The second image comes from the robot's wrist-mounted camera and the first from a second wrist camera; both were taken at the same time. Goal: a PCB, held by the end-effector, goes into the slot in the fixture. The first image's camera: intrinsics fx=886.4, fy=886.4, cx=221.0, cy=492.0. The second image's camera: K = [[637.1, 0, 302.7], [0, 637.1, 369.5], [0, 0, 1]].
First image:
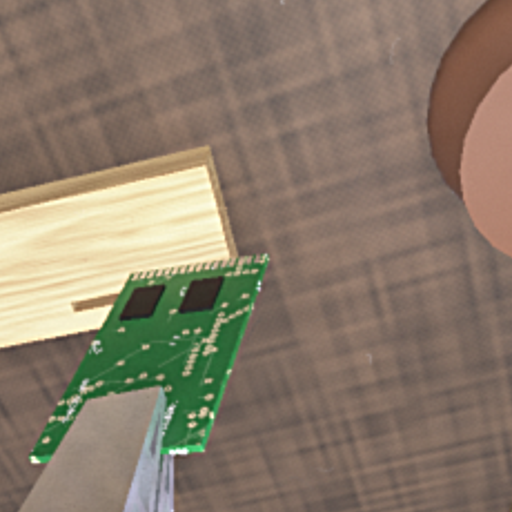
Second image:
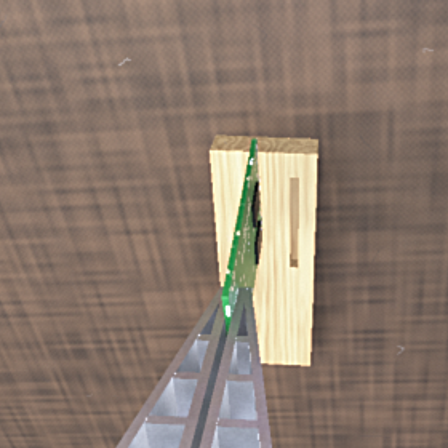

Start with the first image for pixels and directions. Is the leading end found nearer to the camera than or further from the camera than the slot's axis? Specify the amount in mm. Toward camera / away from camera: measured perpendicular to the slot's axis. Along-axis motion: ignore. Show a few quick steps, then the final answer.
The first image: leading end at (198, 265), slot at (136, 294)
The second image: leading end at (257, 186), slot at (294, 224)
Let g be the gap along the axis, d the offset away from the first image's camera, and s the offset to the right in the first image
s ≈ 13.3 mm
In the first image it looks -10.2 mm out along the axis: 0.5 g + 0.87 d - 0.05 s = -10.2
In the second image it looks -13.1 mm across the axis (right is positive): 0.93 d + 0.36 s = -13.1
Solving: g = 14.4 mm, d = -19.2 mm
Answer: nearer, 19.2 mm
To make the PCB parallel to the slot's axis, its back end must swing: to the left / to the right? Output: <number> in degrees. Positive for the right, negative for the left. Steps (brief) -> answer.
Leading end at (198, 265)
30 mm back along its center line: (166, 337)
If it were straight, that would be at (187, 333)
The difference has a component of 20.1 px to the left
At about 4.81 px/mm, that's 20.1 / 4.81 = 4.2 mm
Its back end leans asin(4.2 / 30) = 8° that way, so its leading end points to the right
Answer: 8
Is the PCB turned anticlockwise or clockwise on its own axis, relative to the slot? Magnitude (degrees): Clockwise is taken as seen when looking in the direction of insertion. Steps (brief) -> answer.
Across its leading end, its midline runs from (132, 275) to (268, 256)
Matched to the slot, that would run from (131, 274) to (268, 256)
So it's rolled about 1° anticlockwise
Answer: anticlockwise, 1 degree
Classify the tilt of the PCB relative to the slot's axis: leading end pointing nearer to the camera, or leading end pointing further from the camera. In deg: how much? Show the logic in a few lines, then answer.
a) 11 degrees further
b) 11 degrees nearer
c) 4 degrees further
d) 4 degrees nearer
Leading end at (198, 265)
30 mm back along its center line: (166, 337)
If it were straight, that would be at (187, 333)
The difference has a component of 9.5 px further from the camera
At about 4.13 px/mm, that's 9.5 / 4.13 = 2.3 mm
Its back end leans asin(2.3 / 30) = 4° that way, so its leading end points nearer to the camera
Answer: d
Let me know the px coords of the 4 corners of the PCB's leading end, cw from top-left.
(131, 272), (267, 252), (269, 259), (133, 278)
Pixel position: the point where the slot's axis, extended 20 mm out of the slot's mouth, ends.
(126, 335)
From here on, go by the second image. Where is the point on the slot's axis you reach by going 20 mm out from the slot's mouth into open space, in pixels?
(290, 254)
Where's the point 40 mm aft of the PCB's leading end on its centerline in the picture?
(243, 271)
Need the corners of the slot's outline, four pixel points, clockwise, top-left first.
(290, 177), (299, 177), (298, 267), (289, 267)
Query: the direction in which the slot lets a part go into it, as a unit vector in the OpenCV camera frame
[0.05, -0.66, 0.75]
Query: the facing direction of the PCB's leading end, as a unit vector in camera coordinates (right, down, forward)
[0.05, -0.77, 0.64]
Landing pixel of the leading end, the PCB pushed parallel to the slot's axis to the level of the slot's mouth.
(262, 167)
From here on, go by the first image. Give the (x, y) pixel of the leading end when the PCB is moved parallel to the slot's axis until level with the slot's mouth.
(202, 238)
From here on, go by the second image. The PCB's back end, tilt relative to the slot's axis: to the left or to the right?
right
